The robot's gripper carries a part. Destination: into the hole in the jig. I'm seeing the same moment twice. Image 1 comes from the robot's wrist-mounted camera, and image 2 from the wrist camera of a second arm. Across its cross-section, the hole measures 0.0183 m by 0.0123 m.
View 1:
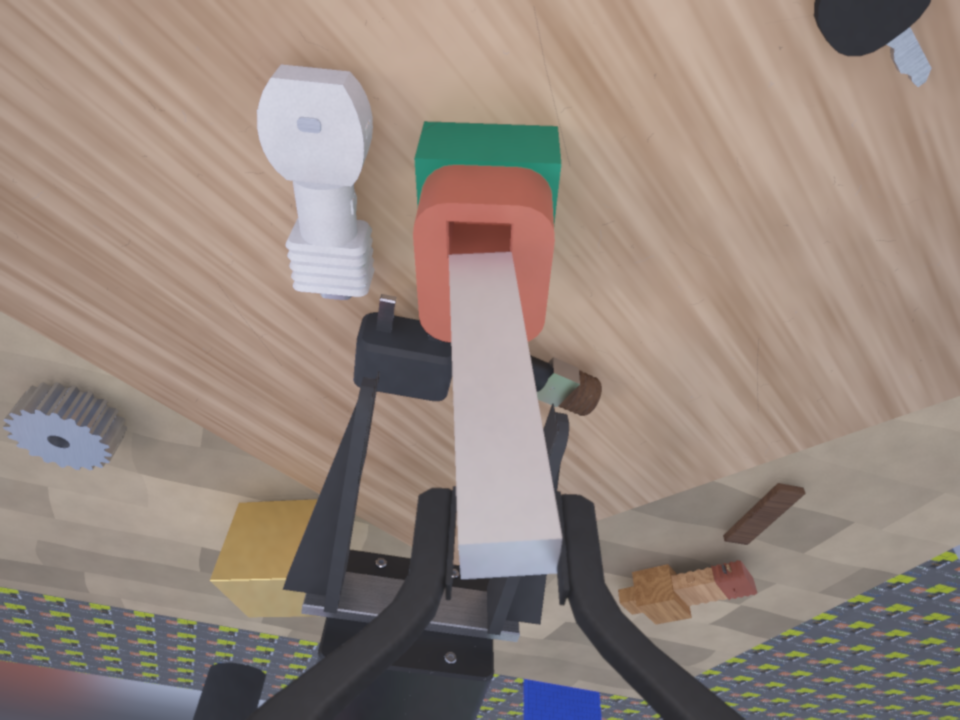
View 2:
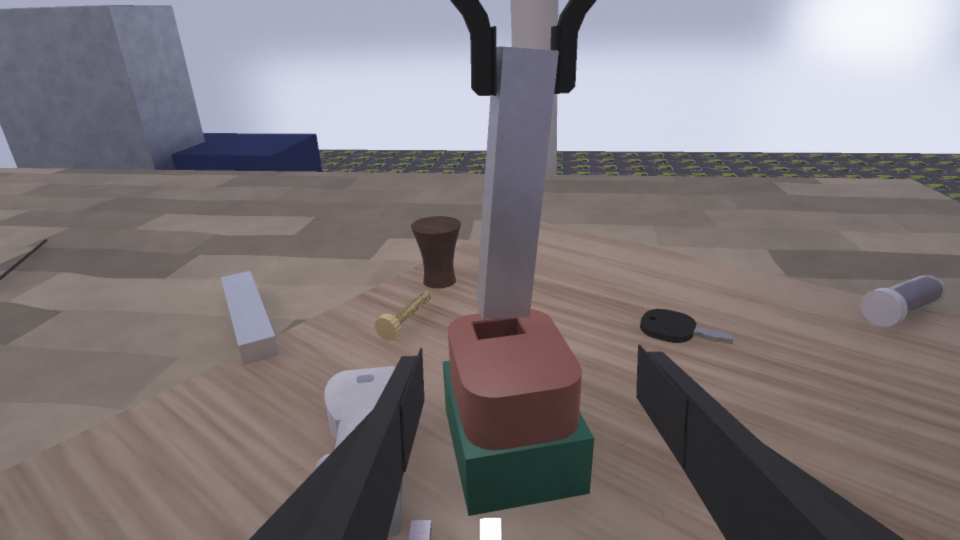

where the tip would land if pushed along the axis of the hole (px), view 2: (502, 332)
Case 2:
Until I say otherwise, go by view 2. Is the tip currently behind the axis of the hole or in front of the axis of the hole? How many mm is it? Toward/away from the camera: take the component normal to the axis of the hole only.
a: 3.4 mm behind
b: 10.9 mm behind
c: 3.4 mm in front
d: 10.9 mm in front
c
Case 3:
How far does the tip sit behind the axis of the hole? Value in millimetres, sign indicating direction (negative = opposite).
-3.4
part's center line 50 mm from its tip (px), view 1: (493, 393)
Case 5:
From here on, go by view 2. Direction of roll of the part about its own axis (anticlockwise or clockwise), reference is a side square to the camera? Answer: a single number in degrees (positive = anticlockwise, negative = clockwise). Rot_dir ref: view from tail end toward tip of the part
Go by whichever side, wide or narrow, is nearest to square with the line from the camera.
17.5
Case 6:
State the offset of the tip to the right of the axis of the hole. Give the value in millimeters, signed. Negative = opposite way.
1.6
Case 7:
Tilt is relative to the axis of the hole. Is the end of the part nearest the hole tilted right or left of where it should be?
left
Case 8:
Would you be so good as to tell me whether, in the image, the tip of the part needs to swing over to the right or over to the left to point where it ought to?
It needs to swing 5.1° over to the right.
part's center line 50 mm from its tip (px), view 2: (514, 179)
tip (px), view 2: (502, 311)
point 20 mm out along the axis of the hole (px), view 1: (475, 284)
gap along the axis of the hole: 9.2 mm
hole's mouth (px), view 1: (479, 242)
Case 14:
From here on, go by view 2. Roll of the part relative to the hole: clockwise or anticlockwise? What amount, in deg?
anticlockwise, 1.9°
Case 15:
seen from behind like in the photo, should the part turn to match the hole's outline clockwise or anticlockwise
clockwise
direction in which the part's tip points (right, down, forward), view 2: [-0.07, 0.93, 0.36]
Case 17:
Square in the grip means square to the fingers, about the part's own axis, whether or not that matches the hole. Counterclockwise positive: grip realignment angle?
-3.7°
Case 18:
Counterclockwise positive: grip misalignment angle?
+3.7°
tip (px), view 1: (480, 271)
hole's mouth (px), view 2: (498, 327)
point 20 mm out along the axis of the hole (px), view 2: (497, 281)
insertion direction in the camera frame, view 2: [0.03, 0.90, 0.43]
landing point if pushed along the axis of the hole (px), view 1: (482, 252)
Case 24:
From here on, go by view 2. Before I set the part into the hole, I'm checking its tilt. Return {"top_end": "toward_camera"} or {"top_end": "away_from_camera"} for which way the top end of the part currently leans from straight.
{"top_end": "away_from_camera"}
